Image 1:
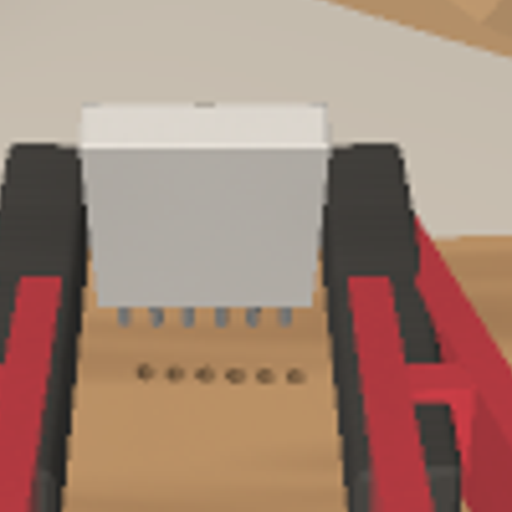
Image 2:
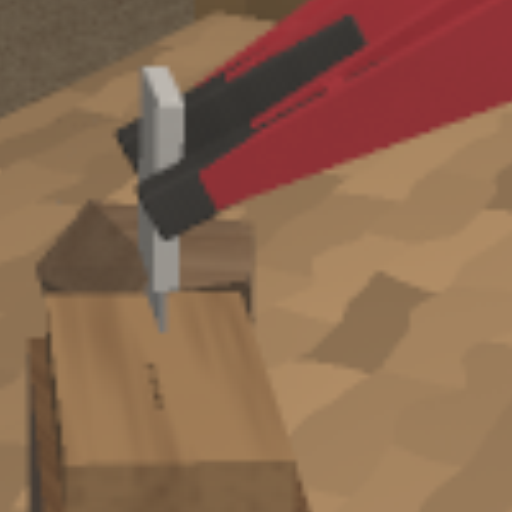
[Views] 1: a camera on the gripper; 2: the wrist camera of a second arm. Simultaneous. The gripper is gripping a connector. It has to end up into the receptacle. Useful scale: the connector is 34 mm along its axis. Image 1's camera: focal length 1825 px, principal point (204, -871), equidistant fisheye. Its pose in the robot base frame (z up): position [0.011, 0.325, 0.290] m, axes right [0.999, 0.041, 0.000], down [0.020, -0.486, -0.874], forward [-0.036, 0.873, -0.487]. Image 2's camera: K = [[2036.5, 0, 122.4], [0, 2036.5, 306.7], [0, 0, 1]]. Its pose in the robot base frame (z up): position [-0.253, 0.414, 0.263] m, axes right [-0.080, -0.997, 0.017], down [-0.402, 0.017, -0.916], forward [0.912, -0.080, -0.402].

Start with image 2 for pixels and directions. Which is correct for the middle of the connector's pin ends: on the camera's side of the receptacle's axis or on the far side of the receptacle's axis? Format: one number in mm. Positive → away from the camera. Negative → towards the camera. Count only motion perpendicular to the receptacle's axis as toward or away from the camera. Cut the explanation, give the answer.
-1.4
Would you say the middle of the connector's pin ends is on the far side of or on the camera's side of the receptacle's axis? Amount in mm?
1.4 mm to the camera's side
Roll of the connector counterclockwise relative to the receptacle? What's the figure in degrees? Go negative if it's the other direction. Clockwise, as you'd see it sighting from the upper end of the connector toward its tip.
2.4
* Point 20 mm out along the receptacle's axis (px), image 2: (157, 255)
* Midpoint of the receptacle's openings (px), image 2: (153, 384)
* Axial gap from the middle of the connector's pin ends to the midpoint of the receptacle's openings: 11.7 mm
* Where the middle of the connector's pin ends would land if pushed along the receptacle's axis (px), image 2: (154, 388)
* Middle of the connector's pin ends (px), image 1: (204, 322)
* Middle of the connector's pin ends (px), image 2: (156, 313)
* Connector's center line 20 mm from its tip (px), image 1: (204, 216)
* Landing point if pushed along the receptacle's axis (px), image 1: (204, 373)
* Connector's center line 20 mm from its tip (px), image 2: (159, 180)
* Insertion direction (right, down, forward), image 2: [-0.02, 0.92, 0.40]
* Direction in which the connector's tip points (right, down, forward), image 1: [0.00, 0.87, 0.49]
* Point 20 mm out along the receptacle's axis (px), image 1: (223, 282)
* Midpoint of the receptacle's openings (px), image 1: (221, 374)
